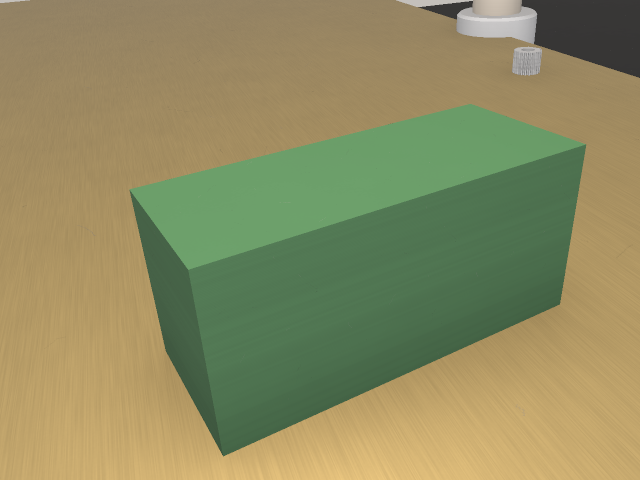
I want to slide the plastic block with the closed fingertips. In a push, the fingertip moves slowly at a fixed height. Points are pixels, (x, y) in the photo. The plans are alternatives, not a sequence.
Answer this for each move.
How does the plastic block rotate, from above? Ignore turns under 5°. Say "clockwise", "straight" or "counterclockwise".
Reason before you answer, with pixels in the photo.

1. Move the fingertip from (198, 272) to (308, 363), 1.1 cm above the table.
Center of mass: (366, 252)
Looking along the push, its line passes 3.9 cm right of the center of mass.
Pushing on the right turns it counterclockwise.
Answer: counterclockwise

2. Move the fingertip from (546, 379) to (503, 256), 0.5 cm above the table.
Center of mass: (366, 252)
Looking along the push, its line passes 6.1 cm right of the center of mass.
Pushing on the right turns it counterclockwise.
Answer: counterclockwise

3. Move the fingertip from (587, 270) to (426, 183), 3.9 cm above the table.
Center of mass: (366, 252)
Looking along the push, its line passes 5.1 cm right of the center of mass.
Pushing on the right turns it counterclockwise.
Answer: counterclockwise
